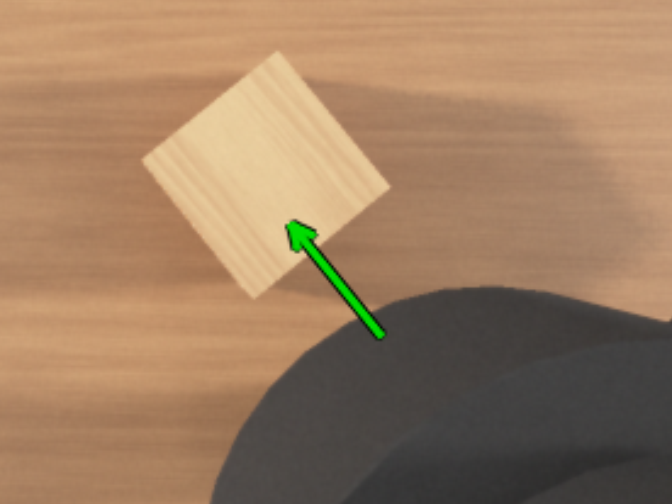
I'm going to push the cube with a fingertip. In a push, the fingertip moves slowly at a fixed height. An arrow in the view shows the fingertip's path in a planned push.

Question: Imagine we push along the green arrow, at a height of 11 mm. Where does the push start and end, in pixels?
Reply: From (380, 334) to (292, 226)

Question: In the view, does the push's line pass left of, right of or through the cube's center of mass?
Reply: Through it

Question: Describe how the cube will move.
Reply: It slides along with almost no turn.
